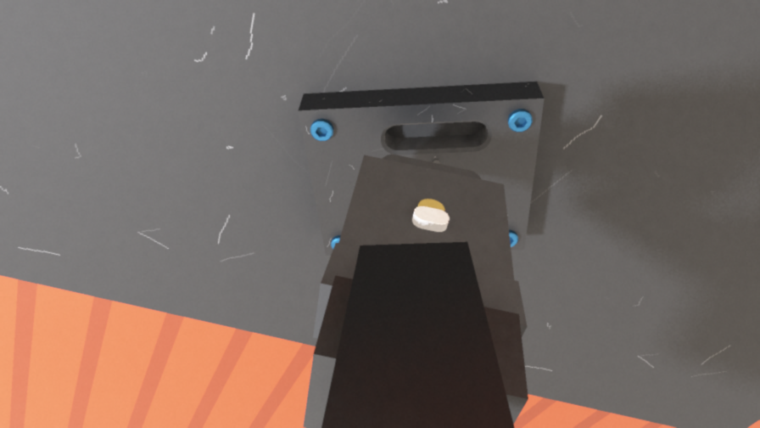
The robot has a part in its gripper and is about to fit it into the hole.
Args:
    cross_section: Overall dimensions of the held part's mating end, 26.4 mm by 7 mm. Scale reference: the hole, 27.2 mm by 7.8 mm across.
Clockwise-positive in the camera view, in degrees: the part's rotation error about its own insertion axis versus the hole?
13.6°
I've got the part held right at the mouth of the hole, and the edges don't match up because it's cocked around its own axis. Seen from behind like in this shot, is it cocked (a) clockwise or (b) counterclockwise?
a
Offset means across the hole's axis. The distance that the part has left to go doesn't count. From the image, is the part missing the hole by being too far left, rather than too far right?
Yes
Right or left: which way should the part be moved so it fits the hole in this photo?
right
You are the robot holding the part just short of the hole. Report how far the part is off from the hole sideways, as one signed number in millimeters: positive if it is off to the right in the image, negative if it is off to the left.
-2.2 mm
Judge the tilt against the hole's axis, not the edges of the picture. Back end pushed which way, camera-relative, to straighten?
Away from the camera.
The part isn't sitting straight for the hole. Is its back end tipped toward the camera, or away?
Toward
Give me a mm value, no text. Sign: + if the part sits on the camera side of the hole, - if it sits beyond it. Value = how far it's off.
-2.8
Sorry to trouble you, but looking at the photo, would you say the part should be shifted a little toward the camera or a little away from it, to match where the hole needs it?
toward
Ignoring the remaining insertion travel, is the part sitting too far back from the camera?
Yes.
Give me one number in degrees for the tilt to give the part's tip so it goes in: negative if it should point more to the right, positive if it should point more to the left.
+4.7°
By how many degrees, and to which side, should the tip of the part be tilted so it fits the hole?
4.7° to the left
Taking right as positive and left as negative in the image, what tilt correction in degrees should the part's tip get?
-4.7°
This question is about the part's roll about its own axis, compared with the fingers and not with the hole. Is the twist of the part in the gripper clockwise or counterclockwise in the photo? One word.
clockwise
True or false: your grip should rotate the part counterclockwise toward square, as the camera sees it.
True
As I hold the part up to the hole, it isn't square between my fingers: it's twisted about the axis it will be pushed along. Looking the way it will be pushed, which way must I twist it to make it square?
Counterclockwise
